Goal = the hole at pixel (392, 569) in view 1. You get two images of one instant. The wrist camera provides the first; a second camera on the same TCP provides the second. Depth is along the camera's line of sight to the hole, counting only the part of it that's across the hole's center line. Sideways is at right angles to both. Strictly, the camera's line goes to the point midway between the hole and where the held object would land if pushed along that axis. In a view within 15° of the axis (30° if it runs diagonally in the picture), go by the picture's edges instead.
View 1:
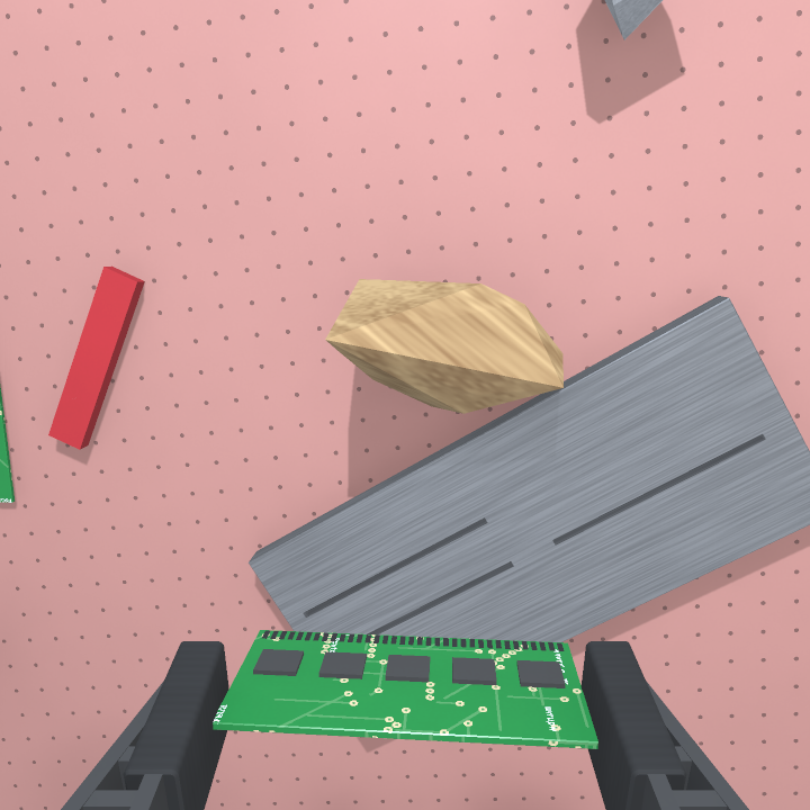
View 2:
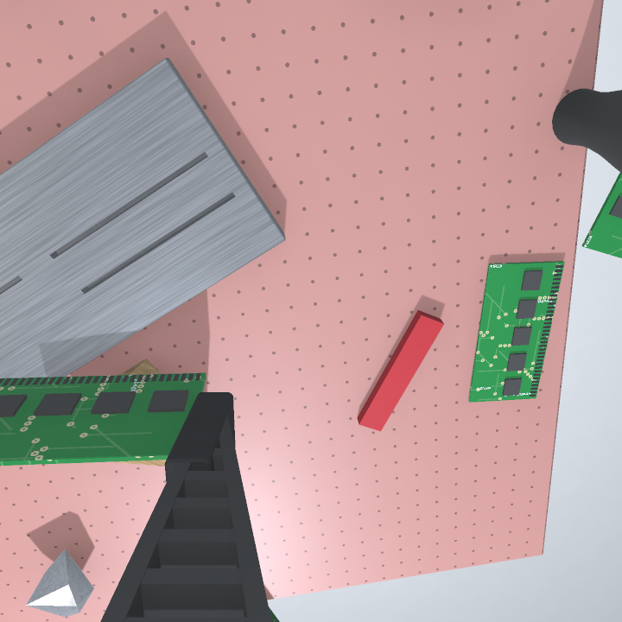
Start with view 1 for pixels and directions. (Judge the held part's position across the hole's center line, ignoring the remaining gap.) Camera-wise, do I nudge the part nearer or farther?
farther

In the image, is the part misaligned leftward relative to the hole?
No

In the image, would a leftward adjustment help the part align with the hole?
Yes

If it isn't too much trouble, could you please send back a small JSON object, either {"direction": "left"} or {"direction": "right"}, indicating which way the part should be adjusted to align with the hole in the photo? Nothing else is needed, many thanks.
{"direction": "left"}

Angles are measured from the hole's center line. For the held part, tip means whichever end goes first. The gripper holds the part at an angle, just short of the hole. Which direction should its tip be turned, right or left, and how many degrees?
Right, 2 degrees

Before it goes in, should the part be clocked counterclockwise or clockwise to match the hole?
counterclockwise
